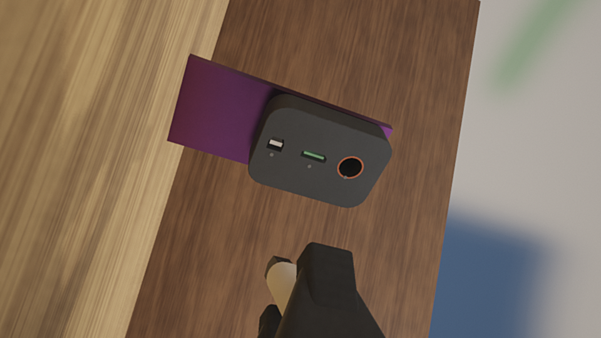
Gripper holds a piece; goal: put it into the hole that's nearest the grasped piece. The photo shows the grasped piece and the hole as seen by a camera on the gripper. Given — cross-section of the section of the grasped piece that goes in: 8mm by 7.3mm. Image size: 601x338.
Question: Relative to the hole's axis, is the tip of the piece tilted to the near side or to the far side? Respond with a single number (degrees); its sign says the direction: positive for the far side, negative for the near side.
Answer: 32

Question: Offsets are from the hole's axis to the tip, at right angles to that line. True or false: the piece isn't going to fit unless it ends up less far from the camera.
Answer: False

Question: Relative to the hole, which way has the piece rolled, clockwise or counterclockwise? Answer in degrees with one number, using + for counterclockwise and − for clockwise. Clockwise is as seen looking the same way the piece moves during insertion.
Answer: 1
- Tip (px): (278, 267)
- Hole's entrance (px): (275, 144)
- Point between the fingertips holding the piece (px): (301, 287)
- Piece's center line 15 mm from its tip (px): (286, 280)
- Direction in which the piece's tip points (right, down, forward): [-0.23, -0.03, 0.97]
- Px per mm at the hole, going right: 1.9
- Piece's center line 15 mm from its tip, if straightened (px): (279, 304)
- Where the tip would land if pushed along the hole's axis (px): (275, 141)
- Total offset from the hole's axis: 1.5 mm
